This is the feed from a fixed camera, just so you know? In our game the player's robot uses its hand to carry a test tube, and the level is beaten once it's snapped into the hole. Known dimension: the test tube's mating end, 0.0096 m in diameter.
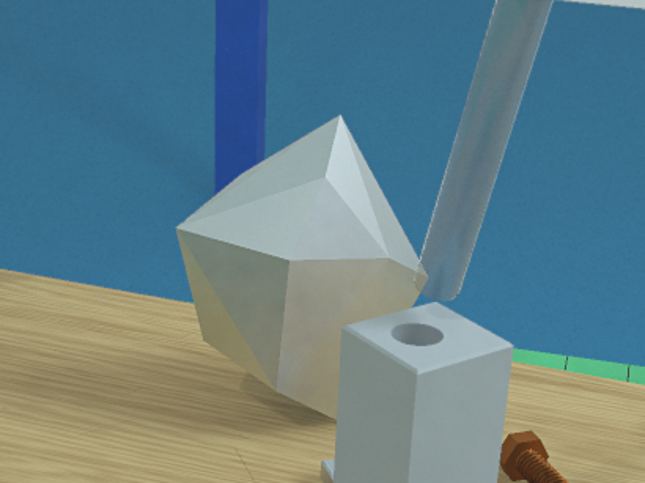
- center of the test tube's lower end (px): (435, 288)
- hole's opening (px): (417, 334)
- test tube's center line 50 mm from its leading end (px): (506, 58)
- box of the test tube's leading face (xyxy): [415, 276, 456, 300]
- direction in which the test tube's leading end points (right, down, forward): [-0.22, 0.77, 0.59]
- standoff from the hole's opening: 6.4 mm
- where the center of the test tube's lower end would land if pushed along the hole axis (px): (433, 317)
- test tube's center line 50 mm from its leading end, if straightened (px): (458, 38)

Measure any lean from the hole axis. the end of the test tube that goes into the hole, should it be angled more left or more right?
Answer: right

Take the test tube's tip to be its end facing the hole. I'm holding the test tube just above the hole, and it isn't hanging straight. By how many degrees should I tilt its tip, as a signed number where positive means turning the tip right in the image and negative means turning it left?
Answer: 10.3°

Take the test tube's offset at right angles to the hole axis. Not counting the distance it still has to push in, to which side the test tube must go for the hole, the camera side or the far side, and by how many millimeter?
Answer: To the camera side, 8.7 mm.

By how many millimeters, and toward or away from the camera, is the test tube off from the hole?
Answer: 8.7 mm away from the camera.

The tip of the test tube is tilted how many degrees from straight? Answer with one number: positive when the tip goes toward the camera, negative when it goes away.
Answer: -8.1°

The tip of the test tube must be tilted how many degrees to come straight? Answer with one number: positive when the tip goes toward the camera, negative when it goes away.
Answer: +8.1°
